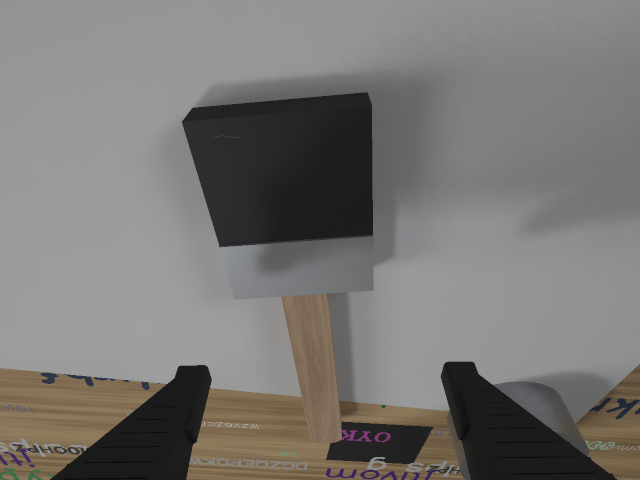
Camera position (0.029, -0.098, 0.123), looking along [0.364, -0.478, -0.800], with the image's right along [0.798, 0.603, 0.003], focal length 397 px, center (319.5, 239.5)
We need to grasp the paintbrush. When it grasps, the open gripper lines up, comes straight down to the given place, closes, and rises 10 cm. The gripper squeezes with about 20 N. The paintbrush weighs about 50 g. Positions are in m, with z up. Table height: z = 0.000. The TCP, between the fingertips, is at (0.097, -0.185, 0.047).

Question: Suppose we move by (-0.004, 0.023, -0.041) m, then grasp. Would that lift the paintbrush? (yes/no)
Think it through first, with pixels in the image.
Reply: Open fingertips: (254, 245) and (453, 241)
Their height above the table: 0.006 m
Way in: a finger hits the paintbrush at (249, 264).
Answer: no

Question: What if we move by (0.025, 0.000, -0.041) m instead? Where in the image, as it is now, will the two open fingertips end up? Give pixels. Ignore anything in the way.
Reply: (284, 310) and (458, 307)

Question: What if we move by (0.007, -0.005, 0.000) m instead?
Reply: (222, 388) and (445, 385)
